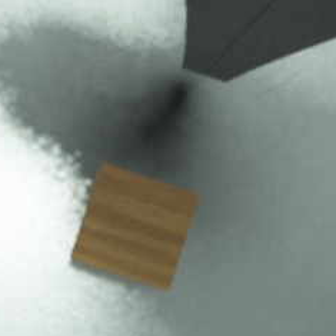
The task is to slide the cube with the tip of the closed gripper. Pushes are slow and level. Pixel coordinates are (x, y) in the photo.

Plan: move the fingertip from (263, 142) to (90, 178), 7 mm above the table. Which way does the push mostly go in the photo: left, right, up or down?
left

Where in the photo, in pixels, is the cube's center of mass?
(131, 228)

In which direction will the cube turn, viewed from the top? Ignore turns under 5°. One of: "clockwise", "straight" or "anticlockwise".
anticlockwise
